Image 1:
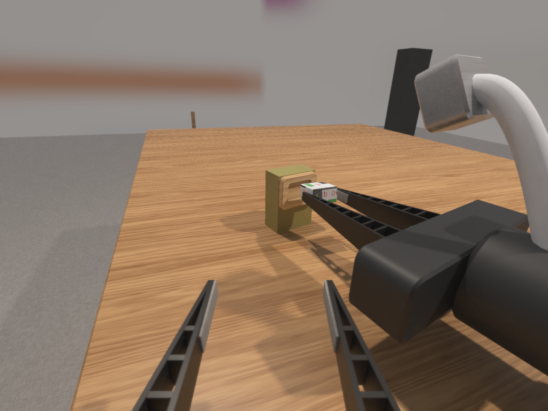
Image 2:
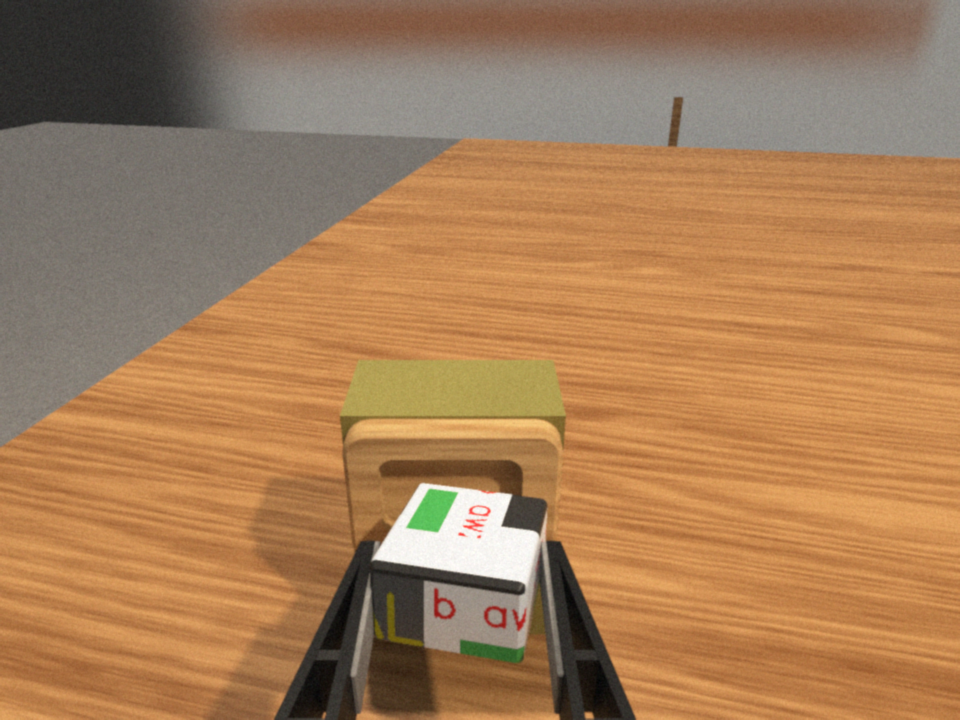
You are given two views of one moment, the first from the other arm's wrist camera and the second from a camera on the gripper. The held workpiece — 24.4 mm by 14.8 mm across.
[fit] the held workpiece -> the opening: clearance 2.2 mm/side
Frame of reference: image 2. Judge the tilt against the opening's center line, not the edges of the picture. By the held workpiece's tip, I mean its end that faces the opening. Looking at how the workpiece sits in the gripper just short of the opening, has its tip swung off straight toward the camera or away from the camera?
Its tip has swung 9° away from the camera.

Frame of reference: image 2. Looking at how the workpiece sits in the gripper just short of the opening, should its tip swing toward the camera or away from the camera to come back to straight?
Its tip should swing 9° toward the camera.

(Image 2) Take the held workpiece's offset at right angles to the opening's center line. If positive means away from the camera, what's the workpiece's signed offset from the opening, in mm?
-3 mm

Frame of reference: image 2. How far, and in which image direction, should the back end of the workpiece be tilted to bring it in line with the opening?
13° to the right

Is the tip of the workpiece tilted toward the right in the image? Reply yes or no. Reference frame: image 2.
yes

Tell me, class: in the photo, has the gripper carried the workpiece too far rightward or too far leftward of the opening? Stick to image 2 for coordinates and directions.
It has carried it too far rightward.

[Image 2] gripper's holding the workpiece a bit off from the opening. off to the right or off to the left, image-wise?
to the right
